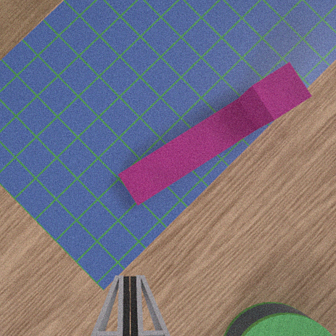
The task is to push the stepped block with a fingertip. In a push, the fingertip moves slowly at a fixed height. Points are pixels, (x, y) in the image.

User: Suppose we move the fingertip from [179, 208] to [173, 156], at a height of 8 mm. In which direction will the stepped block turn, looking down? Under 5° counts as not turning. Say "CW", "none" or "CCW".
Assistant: CW
